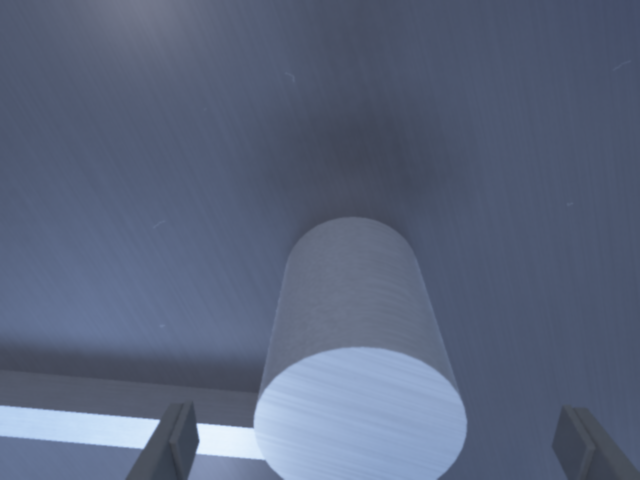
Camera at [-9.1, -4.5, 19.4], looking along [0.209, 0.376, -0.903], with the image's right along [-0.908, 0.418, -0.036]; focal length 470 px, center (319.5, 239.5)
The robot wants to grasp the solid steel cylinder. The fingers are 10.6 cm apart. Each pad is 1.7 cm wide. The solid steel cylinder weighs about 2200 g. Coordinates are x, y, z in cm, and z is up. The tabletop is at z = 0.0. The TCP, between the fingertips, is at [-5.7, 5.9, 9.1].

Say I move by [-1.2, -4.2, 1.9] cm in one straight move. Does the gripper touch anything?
No.

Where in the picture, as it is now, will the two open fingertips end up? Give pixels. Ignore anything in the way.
[122, 342] and [602, 344]

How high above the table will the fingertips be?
11.0 cm

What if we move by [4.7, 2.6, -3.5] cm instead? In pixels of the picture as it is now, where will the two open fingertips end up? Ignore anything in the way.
[156, 429] and [416, 433]

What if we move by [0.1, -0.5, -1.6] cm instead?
[200, 373] and [529, 376]

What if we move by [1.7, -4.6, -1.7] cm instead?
[84, 290] and [436, 290]

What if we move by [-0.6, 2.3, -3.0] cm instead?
[263, 395] and [552, 398]

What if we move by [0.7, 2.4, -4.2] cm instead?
[239, 384] and [506, 387]

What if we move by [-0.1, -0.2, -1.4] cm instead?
[208, 382] and [538, 385]

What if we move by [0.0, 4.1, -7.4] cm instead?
[284, 358] and [510, 359]

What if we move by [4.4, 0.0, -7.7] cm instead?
[162, 319] and [389, 320]
